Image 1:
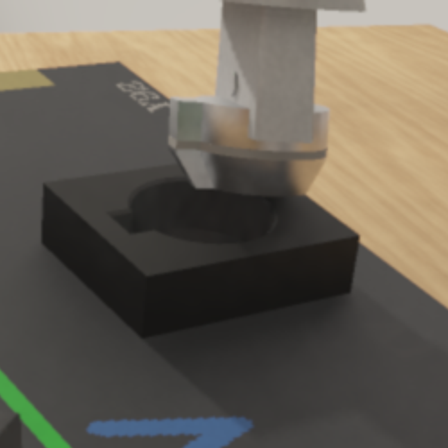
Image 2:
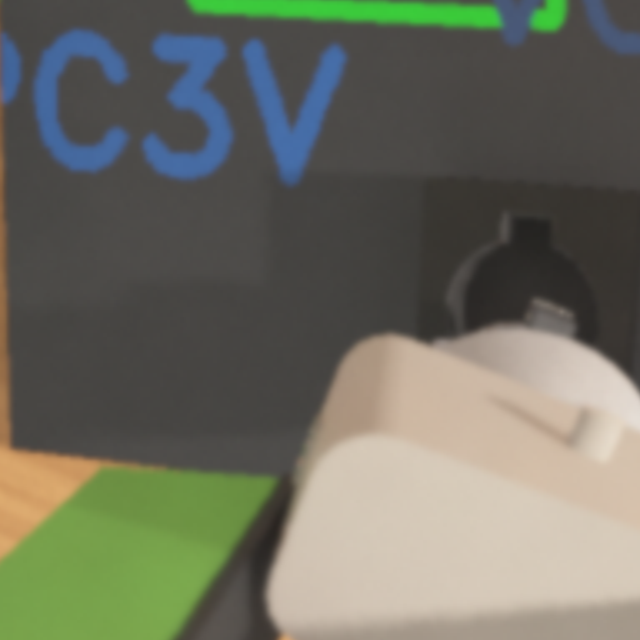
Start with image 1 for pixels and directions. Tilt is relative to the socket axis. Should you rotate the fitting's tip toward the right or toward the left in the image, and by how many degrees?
Toward the left, 4°

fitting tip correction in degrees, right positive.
-4

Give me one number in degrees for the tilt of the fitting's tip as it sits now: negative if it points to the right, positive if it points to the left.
-4°

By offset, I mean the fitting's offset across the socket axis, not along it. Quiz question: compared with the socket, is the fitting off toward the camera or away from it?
Away from it

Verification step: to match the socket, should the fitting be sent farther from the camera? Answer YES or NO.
NO

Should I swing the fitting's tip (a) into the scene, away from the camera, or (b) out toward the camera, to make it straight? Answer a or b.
a

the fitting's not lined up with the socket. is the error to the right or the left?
to the right

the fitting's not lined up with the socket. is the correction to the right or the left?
to the left

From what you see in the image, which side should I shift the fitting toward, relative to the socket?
The left
